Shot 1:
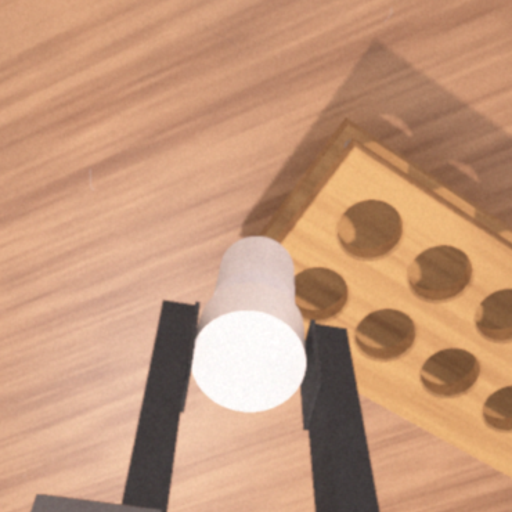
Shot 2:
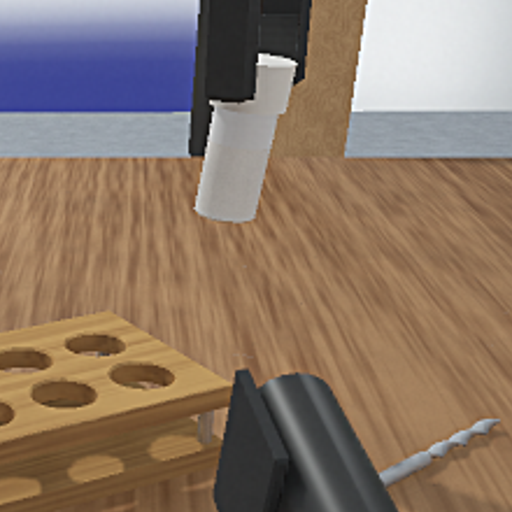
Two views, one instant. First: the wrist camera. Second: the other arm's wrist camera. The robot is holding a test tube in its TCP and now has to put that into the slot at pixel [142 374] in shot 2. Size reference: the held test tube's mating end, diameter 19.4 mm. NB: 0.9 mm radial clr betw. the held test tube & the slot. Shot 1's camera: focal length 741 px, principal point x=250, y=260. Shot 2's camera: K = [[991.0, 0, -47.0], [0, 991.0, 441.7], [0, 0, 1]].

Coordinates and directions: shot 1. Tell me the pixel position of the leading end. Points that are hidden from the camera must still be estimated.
x=257, y=269

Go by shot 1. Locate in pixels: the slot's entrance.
x=370, y=230

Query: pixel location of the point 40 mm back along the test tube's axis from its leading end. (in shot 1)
x=250, y=342

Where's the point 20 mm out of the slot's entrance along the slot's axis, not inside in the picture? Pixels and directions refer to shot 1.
x=378, y=259

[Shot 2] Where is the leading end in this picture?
x=223, y=215

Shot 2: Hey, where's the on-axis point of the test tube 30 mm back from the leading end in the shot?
x=243, y=121

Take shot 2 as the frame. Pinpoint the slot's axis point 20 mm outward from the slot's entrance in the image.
x=146, y=317

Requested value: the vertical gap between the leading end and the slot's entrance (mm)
45 mm

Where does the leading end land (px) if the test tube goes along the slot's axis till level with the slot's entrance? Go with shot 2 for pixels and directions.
x=211, y=342

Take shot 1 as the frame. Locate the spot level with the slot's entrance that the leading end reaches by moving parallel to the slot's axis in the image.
x=258, y=200

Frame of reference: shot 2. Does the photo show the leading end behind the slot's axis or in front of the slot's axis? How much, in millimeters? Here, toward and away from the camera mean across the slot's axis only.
Behind, 30 mm

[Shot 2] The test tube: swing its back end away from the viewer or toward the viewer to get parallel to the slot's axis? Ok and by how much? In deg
0 deg

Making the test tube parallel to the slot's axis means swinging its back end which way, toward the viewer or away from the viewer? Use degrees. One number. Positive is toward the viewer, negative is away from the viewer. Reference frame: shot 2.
0

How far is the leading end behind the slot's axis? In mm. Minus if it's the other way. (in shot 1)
-16

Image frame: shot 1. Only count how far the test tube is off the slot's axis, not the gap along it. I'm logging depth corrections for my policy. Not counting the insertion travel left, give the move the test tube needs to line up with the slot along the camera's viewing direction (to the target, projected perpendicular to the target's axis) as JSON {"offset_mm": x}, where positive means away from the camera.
{"offset_mm": 16}
